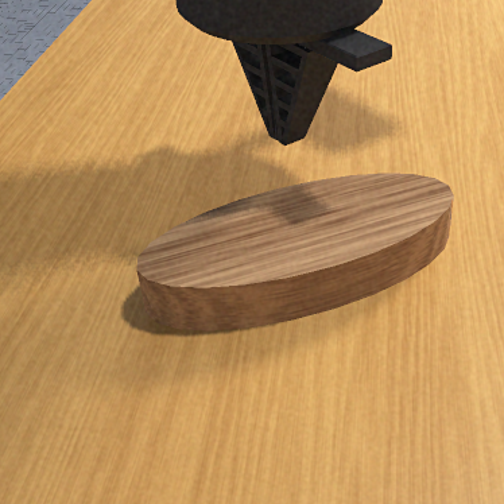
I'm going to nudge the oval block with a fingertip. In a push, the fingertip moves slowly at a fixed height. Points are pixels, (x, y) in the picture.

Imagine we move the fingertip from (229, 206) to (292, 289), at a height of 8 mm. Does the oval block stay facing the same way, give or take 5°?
No.
